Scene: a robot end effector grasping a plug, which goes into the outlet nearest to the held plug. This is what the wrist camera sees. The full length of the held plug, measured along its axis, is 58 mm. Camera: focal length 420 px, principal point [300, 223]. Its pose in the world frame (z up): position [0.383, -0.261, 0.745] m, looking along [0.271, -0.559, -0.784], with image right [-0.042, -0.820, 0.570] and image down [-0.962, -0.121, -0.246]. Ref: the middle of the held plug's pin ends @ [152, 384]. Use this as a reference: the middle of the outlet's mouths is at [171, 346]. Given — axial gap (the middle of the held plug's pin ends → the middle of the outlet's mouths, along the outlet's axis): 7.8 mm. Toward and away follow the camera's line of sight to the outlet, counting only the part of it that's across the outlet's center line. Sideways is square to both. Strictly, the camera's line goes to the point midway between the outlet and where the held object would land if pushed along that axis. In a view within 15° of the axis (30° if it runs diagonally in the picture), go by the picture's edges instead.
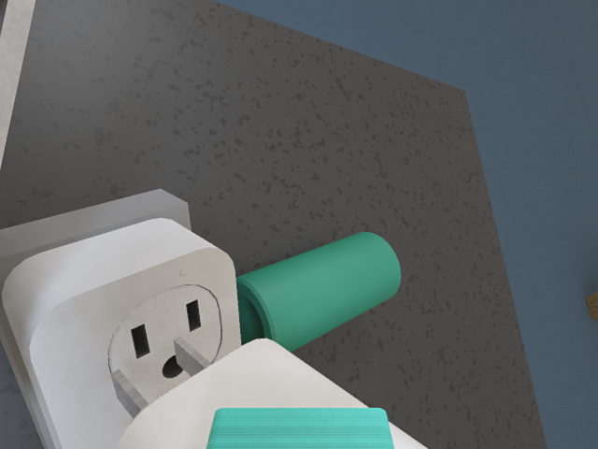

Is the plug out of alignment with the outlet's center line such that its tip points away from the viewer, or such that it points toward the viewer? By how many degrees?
1 deg toward

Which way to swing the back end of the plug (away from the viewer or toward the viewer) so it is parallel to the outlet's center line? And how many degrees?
1 deg toward

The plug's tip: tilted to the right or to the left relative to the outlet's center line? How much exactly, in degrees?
2 deg left

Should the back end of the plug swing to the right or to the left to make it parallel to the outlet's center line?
left

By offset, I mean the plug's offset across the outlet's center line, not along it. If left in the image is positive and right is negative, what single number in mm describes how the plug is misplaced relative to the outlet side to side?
+7.6 mm

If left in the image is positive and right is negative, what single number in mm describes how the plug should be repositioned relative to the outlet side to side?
-7.6 mm

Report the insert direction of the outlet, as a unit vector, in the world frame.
[0.50, 0.23, -0.84]

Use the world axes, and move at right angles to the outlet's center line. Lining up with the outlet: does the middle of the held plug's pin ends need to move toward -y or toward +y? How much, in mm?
7.5 mm -y

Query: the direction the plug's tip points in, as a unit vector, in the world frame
[0.49, 0.27, -0.83]

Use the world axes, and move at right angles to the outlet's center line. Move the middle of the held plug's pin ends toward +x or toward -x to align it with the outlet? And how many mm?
3.4 mm +x
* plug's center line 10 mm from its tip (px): [179, 413]
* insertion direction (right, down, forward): [-0.69, -0.30, 0.66]
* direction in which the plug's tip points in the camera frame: [-0.72, -0.30, 0.63]
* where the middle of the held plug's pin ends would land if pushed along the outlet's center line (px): [136, 364]
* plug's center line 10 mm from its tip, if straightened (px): [177, 414]
